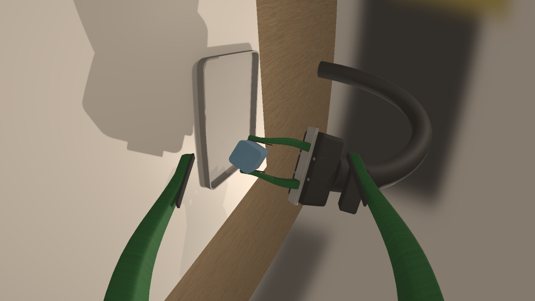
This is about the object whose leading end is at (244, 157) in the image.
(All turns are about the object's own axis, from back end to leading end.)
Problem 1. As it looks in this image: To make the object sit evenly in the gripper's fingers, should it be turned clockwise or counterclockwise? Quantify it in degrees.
18° counterclockwise
